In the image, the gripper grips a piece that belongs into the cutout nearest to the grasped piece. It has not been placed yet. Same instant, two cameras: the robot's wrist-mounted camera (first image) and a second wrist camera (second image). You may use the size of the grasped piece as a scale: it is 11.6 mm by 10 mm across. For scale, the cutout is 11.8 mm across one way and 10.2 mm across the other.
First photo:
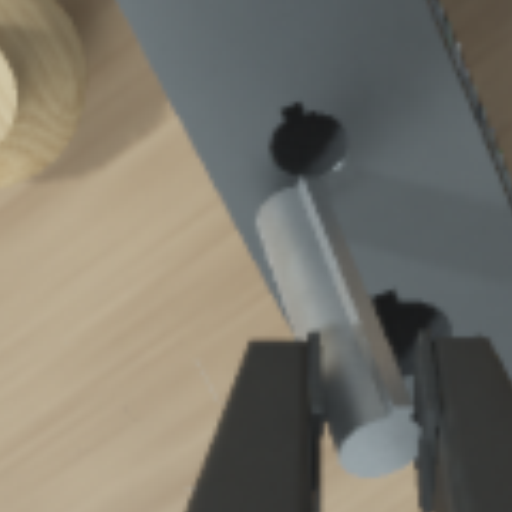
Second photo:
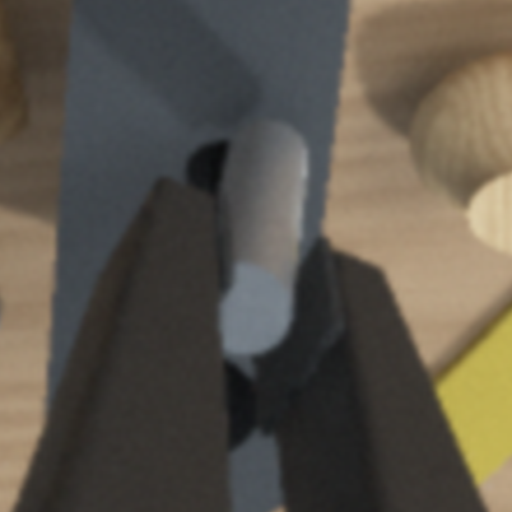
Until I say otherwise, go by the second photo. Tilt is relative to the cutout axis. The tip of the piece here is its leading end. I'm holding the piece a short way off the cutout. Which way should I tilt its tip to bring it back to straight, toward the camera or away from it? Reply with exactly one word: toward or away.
toward
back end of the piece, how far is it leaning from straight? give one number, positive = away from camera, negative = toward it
-9°
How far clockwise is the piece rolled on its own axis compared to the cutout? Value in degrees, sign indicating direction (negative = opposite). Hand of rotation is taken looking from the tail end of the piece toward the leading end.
42
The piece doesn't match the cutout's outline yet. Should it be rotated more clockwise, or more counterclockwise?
It should be rotated more counterclockwise.
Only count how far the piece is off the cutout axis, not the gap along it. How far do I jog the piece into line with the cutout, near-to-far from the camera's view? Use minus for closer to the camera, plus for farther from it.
+5.5 mm
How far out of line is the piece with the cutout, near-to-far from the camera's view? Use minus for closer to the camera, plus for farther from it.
-5.5 mm
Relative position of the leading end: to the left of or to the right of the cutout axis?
right
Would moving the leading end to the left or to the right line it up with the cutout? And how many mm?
left, 5.9 mm
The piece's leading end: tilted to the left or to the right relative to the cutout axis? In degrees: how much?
right, 5 degrees
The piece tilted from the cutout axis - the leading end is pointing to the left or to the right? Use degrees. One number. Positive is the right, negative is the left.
5
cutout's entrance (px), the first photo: (309, 145)
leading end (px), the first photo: (293, 216)
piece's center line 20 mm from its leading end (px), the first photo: (333, 319)
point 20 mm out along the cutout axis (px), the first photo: (324, 234)
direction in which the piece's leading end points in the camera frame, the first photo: [-0.23, -0.49, 0.84]
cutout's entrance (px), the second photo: (223, 175)
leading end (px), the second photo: (268, 157)
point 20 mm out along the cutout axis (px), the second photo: (223, 265)
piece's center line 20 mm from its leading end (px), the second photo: (257, 222)
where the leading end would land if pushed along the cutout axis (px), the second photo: (267, 137)
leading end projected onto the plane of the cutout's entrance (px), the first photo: (290, 195)
